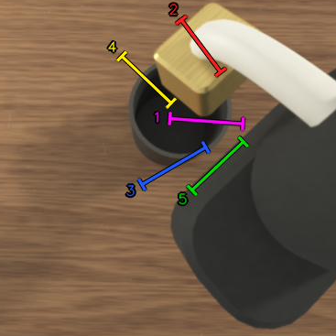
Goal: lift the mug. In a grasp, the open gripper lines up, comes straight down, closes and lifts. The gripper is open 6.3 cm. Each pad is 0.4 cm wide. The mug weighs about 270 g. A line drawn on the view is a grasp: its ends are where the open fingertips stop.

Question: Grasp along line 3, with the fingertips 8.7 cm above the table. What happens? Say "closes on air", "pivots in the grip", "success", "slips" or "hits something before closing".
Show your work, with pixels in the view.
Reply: Open fingertips: (141, 184) and (205, 147)
Way in: a finger hits the mug at (209, 144).
Answer: hits something before closing
